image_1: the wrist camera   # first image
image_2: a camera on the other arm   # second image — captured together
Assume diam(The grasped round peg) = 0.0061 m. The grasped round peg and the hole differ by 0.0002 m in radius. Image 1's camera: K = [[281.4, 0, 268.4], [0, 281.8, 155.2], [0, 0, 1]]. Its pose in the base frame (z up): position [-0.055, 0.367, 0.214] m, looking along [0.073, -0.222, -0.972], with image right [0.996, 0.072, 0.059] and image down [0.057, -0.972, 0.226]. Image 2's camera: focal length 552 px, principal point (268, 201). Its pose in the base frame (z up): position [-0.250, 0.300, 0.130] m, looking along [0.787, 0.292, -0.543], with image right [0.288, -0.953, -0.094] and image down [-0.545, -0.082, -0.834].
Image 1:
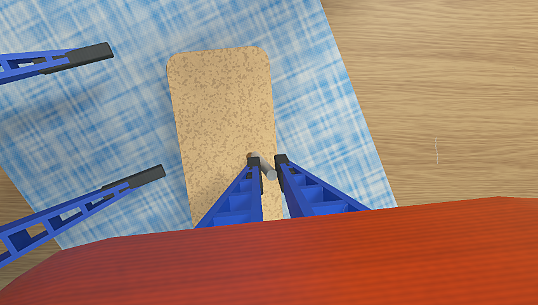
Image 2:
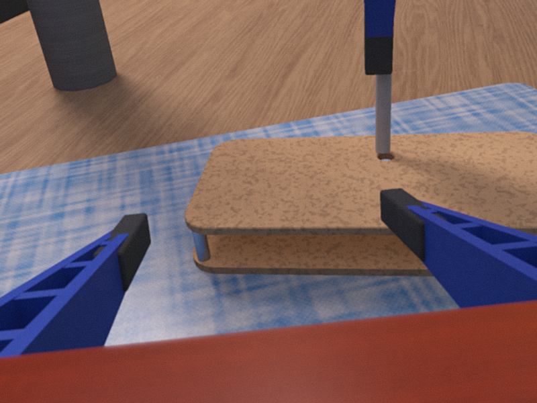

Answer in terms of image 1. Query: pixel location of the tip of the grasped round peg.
(255, 155)
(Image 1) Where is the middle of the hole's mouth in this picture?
(250, 157)
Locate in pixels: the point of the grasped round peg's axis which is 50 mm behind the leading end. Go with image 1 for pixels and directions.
(271, 174)
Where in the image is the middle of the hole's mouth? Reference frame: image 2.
(386, 156)
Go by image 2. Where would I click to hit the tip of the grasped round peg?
(382, 150)
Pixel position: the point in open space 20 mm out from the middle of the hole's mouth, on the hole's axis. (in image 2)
(387, 109)
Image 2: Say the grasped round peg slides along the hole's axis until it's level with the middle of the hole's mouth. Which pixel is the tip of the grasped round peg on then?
(382, 152)
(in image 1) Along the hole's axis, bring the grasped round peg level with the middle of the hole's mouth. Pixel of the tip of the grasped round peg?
(255, 155)
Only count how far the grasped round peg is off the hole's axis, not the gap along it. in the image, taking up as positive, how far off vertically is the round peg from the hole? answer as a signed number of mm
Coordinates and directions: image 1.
+1.5 mm
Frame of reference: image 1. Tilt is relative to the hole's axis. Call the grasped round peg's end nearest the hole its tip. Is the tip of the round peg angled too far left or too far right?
Too far left
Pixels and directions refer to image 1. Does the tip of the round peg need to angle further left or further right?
Further right
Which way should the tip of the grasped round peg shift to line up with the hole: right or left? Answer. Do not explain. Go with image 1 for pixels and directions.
Left
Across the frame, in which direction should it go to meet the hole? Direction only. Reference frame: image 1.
left
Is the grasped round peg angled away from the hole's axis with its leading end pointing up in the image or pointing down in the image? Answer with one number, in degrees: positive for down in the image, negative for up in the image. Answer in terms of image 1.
1
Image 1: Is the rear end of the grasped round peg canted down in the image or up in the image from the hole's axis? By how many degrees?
Up, 1°
